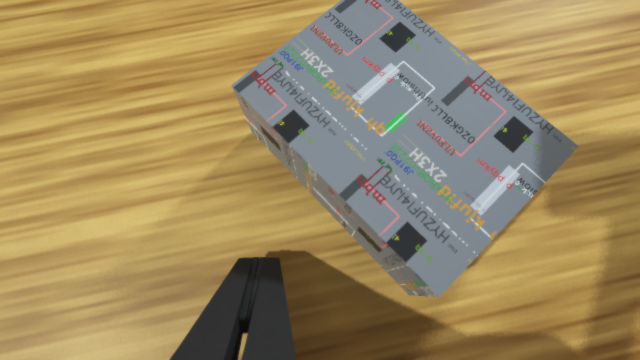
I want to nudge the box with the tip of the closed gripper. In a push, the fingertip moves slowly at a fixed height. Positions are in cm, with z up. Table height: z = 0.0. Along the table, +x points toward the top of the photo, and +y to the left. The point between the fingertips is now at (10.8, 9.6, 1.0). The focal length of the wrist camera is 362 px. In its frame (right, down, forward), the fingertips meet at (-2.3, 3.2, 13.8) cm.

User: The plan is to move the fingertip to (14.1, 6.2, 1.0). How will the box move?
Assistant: It slides along with almost no turn.
